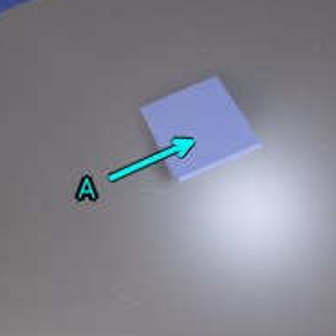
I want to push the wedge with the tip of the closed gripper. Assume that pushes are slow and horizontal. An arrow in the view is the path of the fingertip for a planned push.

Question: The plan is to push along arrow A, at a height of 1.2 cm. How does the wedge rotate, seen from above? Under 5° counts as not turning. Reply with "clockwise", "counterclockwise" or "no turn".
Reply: no turn

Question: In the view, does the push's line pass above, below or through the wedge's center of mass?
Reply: Through it

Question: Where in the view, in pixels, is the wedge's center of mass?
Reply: (202, 137)

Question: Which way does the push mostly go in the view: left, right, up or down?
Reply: right

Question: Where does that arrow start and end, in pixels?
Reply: From (111, 177) to (190, 142)
